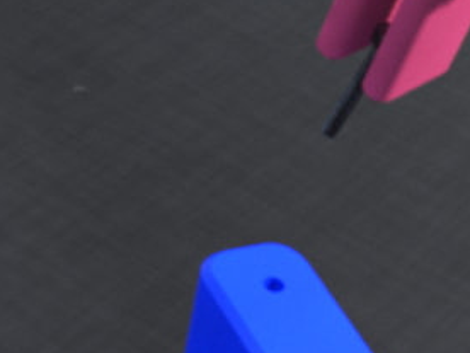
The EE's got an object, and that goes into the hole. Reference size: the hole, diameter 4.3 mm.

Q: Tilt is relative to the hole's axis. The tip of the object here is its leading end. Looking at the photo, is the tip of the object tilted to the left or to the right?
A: To the left.
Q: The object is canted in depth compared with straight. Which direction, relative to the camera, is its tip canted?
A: Away from the camera
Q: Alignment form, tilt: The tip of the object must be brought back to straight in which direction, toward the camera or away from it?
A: The tip must be brought back 8° toward the camera.
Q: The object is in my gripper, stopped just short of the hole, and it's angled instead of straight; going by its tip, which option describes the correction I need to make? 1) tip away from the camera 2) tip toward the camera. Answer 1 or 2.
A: 2
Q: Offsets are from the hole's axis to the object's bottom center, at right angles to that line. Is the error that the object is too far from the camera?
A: Yes
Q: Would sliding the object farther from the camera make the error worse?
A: Yes
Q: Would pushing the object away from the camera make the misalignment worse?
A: Yes
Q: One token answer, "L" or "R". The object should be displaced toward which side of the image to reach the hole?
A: L
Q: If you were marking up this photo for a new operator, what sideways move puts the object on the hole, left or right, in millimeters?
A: Left, 3 mm
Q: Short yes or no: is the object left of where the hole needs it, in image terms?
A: No
